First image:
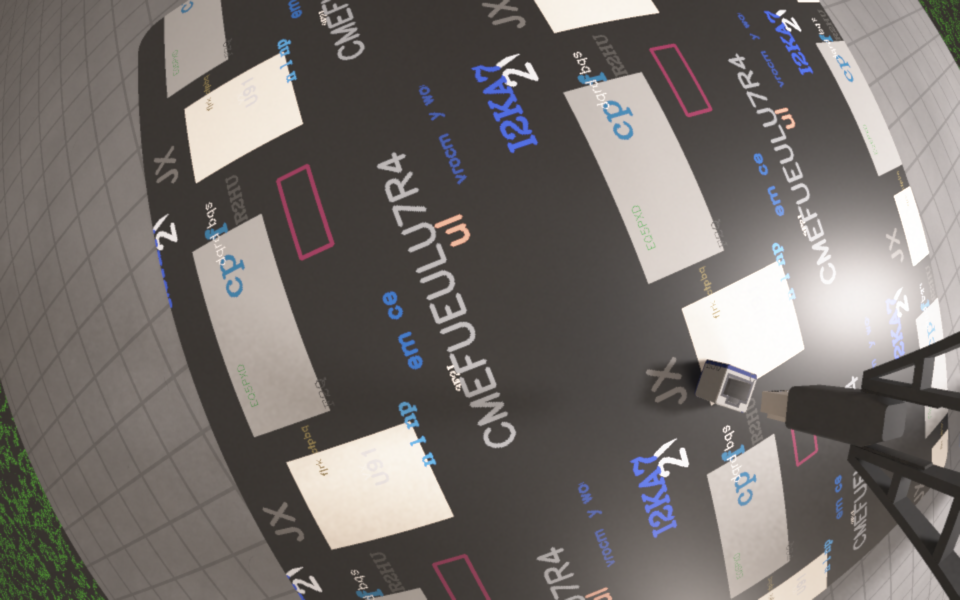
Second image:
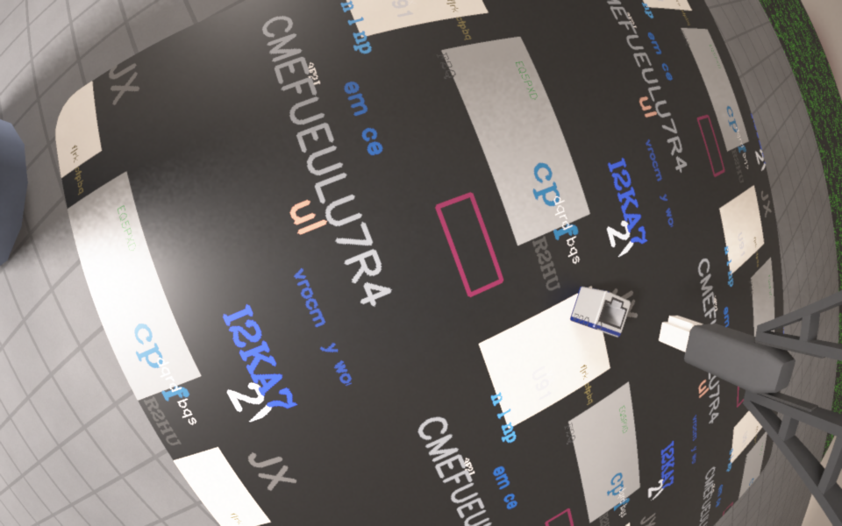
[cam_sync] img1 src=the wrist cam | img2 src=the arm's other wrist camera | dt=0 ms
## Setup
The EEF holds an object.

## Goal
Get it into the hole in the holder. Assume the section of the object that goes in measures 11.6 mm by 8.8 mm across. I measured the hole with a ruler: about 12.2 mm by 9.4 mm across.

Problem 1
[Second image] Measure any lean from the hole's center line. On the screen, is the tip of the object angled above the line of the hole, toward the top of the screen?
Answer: Yes
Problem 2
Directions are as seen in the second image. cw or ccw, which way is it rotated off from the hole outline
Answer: ccw
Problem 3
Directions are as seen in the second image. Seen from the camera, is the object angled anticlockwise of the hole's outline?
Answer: Yes
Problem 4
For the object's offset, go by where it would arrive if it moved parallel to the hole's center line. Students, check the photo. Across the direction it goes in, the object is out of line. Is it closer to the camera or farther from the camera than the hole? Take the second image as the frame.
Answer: Farther
